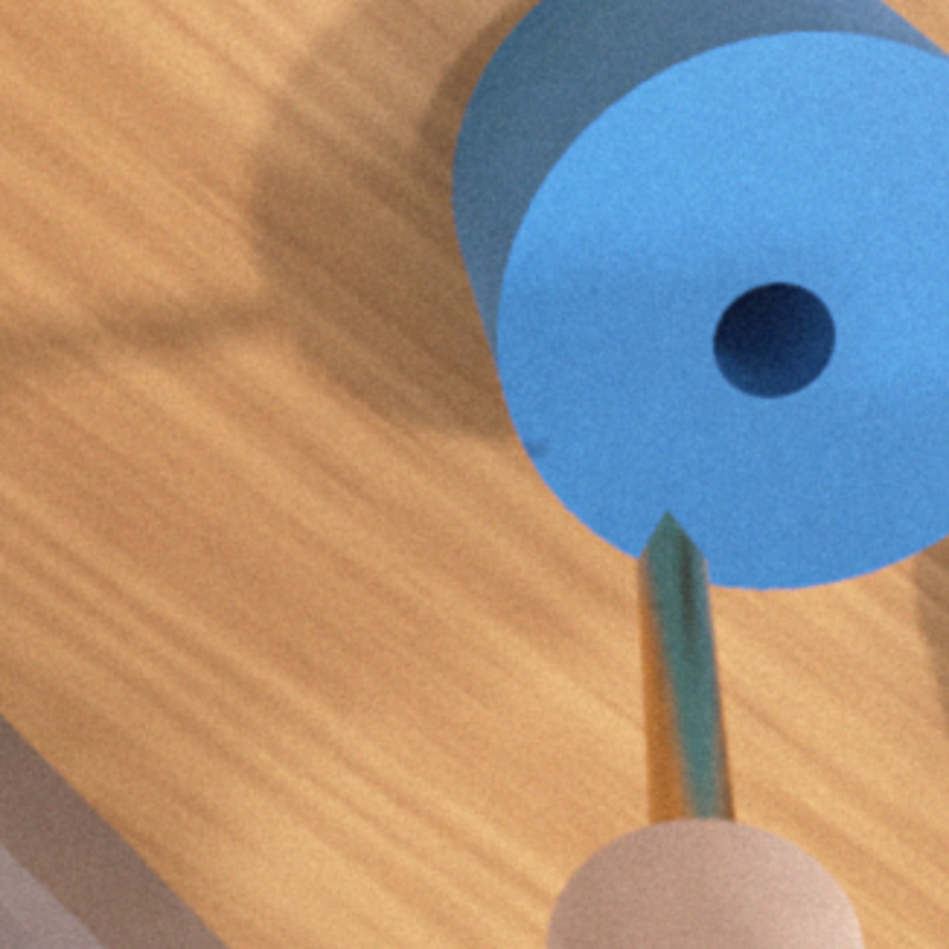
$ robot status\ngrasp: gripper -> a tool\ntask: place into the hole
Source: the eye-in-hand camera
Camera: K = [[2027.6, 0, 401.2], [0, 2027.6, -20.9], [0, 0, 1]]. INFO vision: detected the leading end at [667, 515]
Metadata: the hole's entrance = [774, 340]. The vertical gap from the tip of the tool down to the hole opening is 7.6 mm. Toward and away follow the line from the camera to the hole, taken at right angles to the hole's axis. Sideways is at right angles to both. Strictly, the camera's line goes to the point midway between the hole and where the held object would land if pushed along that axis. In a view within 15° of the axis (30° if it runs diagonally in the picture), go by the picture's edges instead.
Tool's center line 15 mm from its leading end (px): [684, 718]
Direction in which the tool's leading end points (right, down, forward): [0.08, -0.25, 0.96]
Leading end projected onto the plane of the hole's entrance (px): [634, 437]
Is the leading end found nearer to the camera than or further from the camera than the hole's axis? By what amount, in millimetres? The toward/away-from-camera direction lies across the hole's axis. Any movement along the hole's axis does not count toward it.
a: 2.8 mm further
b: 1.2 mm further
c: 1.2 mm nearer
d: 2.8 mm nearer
b
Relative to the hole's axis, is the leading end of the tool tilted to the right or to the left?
Right
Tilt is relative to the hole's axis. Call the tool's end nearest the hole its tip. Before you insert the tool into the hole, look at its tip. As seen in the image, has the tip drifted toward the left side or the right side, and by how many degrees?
The right side, 9 degrees
